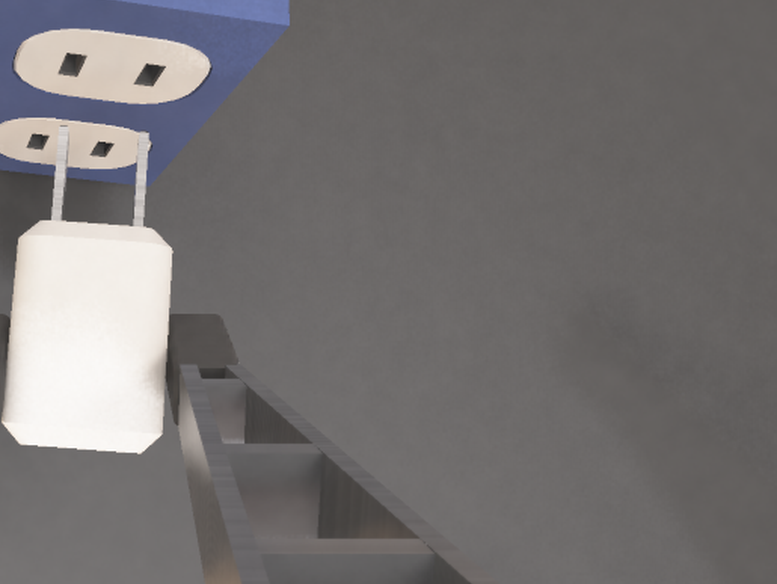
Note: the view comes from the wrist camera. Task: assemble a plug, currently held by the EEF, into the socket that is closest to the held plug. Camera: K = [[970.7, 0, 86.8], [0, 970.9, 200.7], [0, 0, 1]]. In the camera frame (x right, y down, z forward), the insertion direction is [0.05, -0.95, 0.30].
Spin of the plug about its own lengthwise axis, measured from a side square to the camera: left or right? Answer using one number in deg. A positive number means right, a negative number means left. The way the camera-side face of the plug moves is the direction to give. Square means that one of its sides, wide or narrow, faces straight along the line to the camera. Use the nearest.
-1
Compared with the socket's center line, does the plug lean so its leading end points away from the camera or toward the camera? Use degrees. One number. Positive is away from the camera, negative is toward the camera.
-5
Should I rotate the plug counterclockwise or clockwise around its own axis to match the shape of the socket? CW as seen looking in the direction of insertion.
clockwise
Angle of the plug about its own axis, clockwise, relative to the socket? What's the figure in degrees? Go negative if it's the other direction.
-12
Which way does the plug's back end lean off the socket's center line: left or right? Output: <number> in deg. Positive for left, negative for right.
2
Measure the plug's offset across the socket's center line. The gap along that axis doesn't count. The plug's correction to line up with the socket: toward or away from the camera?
Toward
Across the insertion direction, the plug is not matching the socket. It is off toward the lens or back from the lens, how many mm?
Back from the lens, 4 mm.
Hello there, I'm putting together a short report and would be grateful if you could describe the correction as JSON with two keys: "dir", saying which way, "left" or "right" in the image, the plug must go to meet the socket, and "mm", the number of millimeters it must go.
{"dir": "right", "mm": 1}
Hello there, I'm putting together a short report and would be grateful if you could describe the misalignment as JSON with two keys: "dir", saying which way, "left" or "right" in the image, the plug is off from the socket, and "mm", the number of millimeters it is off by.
{"dir": "left", "mm": 1}
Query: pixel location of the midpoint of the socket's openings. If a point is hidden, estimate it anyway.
[111, 70]
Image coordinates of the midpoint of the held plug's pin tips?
[104, 133]
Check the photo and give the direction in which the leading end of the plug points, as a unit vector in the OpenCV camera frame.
[0.07, -0.97, 0.23]
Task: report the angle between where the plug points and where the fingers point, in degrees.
63°
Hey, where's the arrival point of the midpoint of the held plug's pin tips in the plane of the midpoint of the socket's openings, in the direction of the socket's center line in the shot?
[106, 80]
